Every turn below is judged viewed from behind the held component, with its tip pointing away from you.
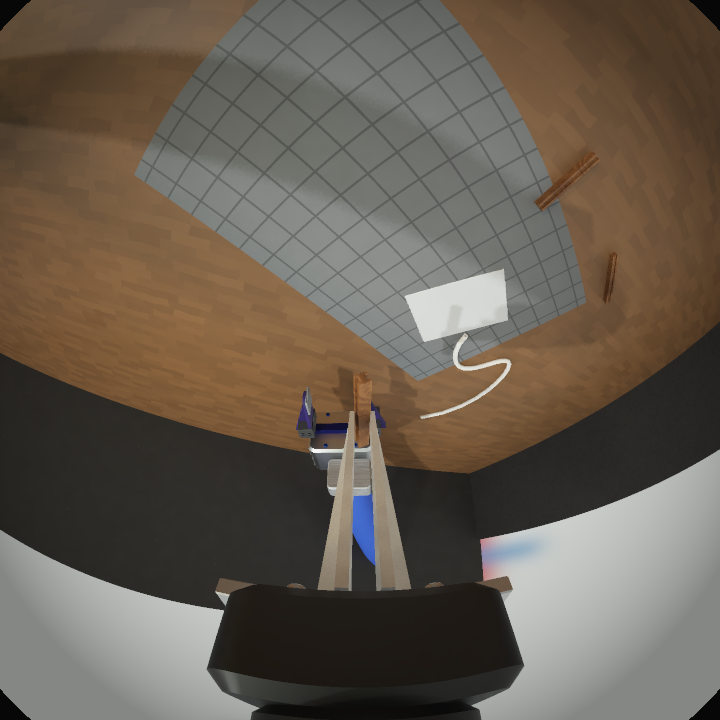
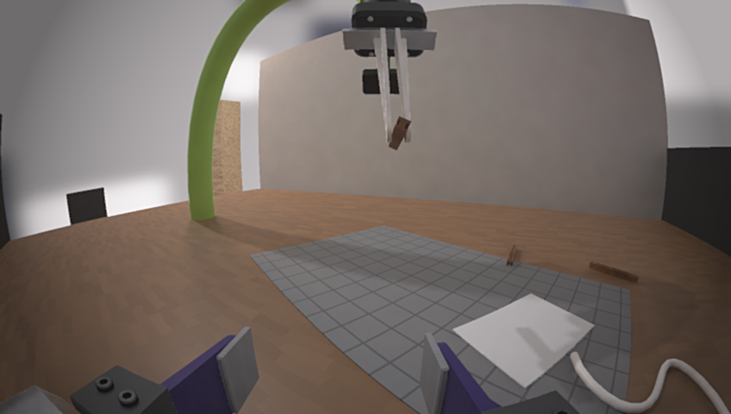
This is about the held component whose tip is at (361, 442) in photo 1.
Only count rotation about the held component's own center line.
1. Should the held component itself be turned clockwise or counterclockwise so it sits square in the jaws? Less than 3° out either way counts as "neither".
Clockwise
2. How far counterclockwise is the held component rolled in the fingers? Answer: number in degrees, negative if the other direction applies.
24.1
